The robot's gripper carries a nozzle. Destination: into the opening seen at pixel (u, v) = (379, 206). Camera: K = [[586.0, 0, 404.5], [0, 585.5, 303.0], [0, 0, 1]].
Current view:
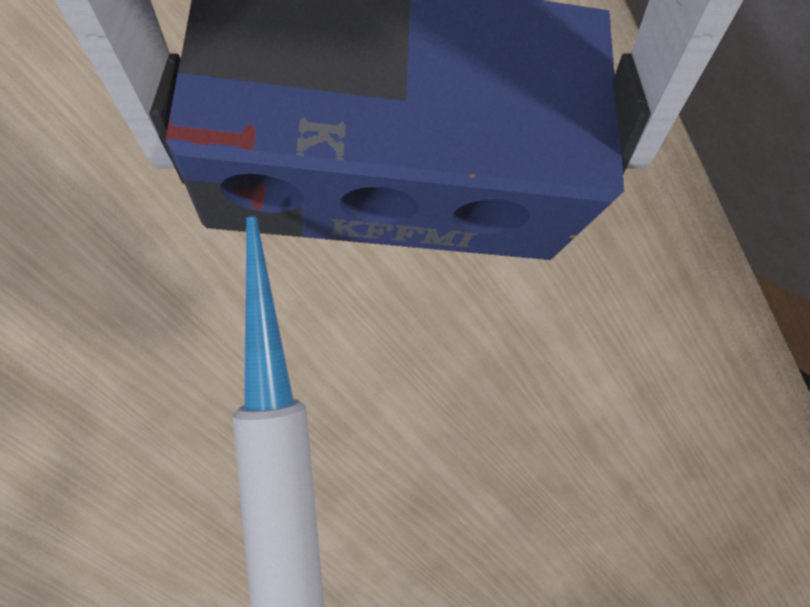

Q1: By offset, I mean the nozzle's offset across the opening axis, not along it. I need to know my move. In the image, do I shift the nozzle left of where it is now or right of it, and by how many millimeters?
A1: Right of it, 20.6 mm

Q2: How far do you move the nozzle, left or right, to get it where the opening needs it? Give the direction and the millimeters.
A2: 20.6 mm right

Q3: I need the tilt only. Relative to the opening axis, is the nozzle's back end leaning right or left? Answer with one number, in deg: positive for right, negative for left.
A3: 10

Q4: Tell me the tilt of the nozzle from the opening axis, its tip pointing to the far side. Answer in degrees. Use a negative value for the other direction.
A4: -19
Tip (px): (251, 217)
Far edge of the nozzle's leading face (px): (251, 218)
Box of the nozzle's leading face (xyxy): [246, 216, 256, 218]
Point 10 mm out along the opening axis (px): (376, 261)
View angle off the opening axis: 63 degrees
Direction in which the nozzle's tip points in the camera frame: [-0.08, -1.00, -0.04]
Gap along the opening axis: 3.5 mm
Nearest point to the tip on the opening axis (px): (378, 225)
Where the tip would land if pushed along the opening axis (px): (254, 198)
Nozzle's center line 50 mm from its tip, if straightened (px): (210, 545)
